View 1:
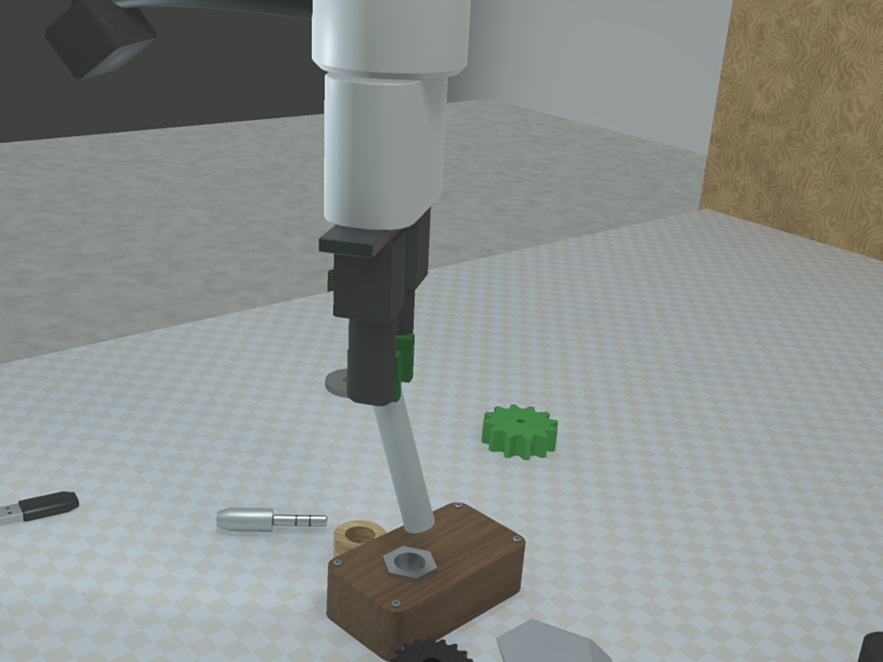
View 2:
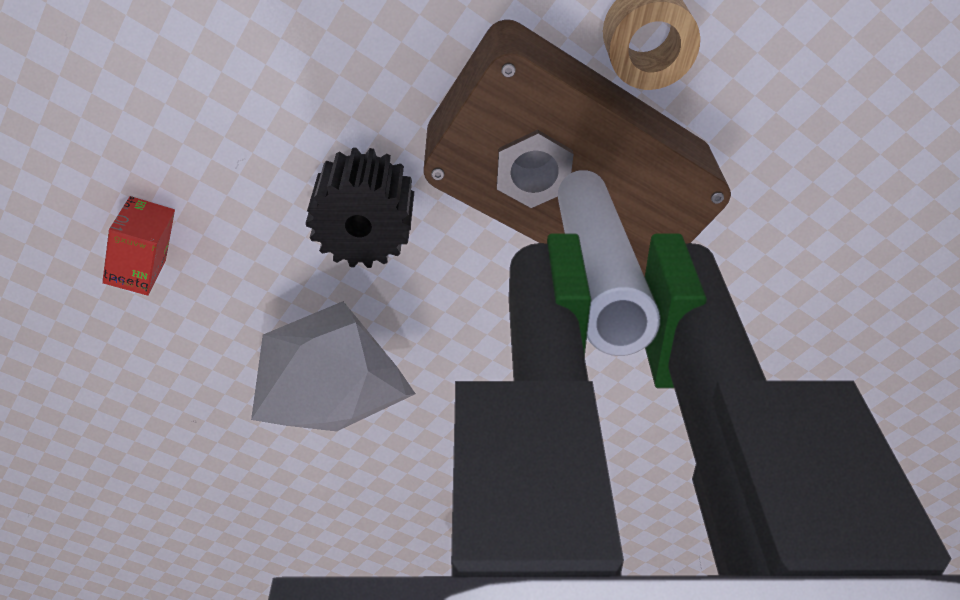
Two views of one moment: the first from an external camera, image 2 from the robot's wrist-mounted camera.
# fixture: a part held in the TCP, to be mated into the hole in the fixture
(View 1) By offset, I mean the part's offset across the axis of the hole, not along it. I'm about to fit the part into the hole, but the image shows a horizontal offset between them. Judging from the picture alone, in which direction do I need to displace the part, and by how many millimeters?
Left, 3 mm.
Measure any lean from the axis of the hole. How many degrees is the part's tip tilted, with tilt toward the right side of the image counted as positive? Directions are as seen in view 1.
16°
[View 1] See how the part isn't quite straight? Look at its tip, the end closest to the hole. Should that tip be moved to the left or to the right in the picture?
Left
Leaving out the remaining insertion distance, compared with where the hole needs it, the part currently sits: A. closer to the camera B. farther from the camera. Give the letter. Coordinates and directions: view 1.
B
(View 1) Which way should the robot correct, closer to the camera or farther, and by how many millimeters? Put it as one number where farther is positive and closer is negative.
-14 mm
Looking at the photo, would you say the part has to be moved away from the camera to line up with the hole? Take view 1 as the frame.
No
